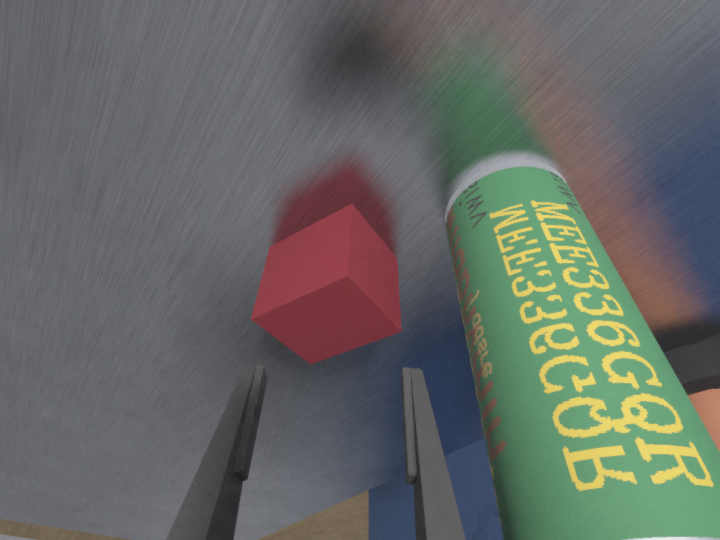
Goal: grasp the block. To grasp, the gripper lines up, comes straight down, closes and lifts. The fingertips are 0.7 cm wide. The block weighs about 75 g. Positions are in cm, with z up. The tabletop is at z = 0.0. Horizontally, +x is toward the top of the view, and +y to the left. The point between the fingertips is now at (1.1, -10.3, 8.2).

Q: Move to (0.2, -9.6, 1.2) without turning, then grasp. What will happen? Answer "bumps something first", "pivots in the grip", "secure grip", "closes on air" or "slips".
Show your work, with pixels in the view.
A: Open fingertips: (280, 241) and (374, 242)
Their height above the table: 1.2 cm
Way in: a finger hits the block at (376, 305).
Answer: bumps something first

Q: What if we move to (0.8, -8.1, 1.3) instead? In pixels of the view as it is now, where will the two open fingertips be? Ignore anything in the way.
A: (243, 230) and (340, 231)

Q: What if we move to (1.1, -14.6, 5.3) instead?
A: (402, 299) and (520, 301)

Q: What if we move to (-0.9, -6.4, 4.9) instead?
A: (190, 320) and (294, 322)

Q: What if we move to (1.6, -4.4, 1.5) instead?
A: (148, 217) and (248, 218)

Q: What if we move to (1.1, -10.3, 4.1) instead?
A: (285, 274) and (396, 275)

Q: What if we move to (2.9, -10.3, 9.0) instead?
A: (249, 363) and (407, 365)

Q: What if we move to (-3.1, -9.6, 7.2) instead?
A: (269, 405) and (374, 407)

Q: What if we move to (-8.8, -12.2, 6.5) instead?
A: (342, 446) and (424, 448)
